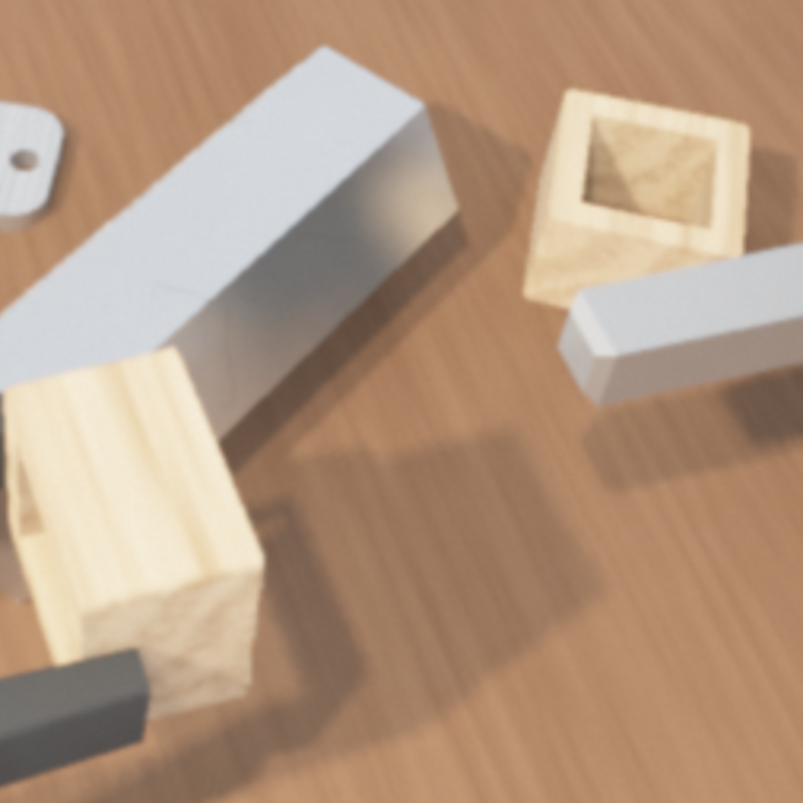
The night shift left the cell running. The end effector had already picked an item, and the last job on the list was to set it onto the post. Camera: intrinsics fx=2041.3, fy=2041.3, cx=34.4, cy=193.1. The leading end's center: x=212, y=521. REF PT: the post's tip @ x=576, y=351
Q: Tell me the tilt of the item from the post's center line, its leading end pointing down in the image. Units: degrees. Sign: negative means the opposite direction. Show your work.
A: Leading end at x=212, y=521
10 mm back along its center line: x=99, y=549
If it were straight, that would be at x=99, y=546
The difference has a component of 3.3 px down in the image
At about 12.03 px/mm, that's 3.3 / 12.03 = 0.3 mm
Its back end leans asin(0.3 / 10) = 2° that way, so its leading end points up in the image
Final answer: -2
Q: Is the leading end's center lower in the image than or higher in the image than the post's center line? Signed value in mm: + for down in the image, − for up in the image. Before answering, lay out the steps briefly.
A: Leading end at x=212, y=521, post at x=576, y=351
Gap along the axis ≈ 41.2 mm
Pushed straight on, it lands at x=650, y=424
Its miss has a component of 87.1 px down in the image
Scale that way ≈ 11.0 px/mm
Offset = 87.1 / 11.0 = 7.9 mm
Final answer: 7.9
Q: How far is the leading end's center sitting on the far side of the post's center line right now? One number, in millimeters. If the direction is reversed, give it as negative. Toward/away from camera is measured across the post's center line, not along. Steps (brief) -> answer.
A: Leading end at x=212, y=521, post at x=576, y=351
Gap along the axis ≈ 41.2 mm
Pushed straight on, it lands at x=650, y=424
Its miss has a component of 53.9 px towards the camera
Scale that way ≈ 4.78 px/mm
Offset = 53.9 / 4.78 = 11.3 mm
Final answer: -11.3
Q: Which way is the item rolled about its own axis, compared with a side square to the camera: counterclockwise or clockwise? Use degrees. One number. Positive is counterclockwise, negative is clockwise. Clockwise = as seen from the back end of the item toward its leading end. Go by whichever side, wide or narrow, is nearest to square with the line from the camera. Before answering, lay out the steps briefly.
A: Across its leading end, its midline runs from x=171, y=418 to x=256, y=633
Square to the camera, that would run from x=179, y=394 to x=245, y=651
So it's rolled about 31° counterclockwise
Final answer: 31
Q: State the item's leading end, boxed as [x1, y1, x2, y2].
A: [166, 341, 266, 699]
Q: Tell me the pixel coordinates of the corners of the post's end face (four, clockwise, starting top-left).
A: x=569, y=310, x=595, y=355, x=582, y=391, x=557, y=346
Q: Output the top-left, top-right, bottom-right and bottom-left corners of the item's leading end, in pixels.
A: x=175, y=341, x=266, y=561, x=248, y=699, x=166, y=488
